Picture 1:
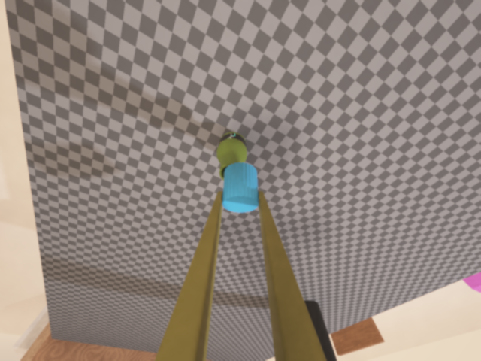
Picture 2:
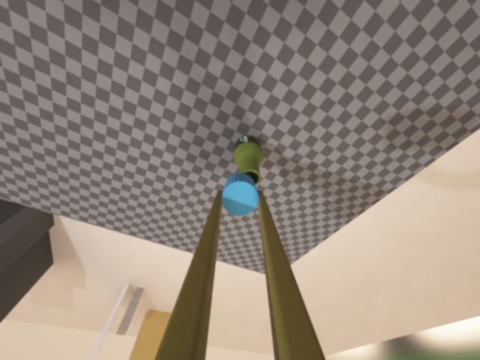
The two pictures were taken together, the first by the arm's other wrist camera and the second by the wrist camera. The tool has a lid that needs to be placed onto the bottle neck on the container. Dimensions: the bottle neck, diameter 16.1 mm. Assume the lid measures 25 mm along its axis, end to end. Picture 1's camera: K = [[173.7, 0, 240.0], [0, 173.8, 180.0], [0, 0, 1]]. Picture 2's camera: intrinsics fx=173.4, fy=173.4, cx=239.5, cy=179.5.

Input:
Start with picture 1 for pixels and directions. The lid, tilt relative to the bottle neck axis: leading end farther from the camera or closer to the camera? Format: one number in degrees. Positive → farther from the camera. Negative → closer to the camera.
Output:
-22

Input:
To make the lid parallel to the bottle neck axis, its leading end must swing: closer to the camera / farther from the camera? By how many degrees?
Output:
22° farther

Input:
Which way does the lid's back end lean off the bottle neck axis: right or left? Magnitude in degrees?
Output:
1° right

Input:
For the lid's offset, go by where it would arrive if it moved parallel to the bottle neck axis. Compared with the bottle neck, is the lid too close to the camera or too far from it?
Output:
Too close

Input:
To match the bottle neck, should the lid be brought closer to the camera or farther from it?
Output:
Farther

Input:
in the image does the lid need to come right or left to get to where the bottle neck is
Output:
left
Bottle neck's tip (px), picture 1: (230, 173)
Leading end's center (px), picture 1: (240, 172)
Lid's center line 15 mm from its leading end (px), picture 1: (240, 191)
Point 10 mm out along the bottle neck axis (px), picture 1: (229, 181)
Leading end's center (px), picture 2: (239, 187)
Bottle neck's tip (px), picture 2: (250, 178)
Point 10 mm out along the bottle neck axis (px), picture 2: (250, 186)
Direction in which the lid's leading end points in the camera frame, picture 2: [-0.01, -0.24, 0.97]
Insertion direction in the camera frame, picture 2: [0.00, -0.59, 0.81]
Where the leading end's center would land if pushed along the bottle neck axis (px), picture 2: (239, 183)
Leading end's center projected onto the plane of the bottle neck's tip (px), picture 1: (240, 169)

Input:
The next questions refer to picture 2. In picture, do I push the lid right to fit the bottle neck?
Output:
Yes

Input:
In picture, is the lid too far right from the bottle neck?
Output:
No

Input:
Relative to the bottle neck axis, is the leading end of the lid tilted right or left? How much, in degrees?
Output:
1° left
